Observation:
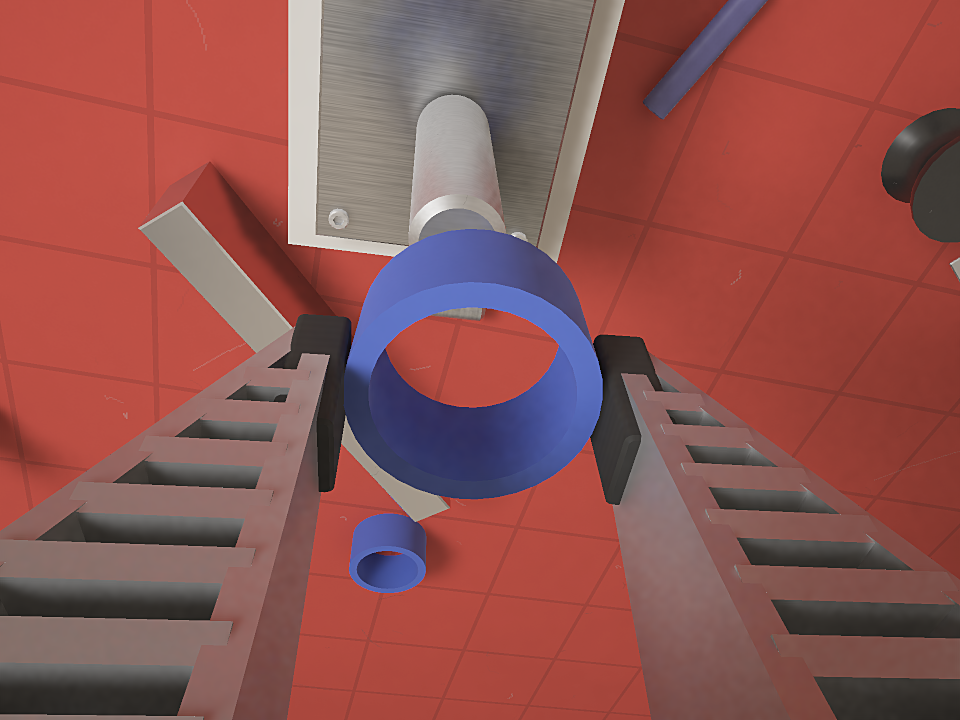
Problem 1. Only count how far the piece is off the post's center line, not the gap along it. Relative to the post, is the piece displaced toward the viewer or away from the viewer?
Away from the viewer
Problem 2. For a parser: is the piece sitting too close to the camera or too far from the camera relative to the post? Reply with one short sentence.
It is too far from the camera.
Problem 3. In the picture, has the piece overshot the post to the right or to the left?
It has overshot to the right.
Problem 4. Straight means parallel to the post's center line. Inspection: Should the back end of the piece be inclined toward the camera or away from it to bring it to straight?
The back end should be inclined 7° away from the camera.
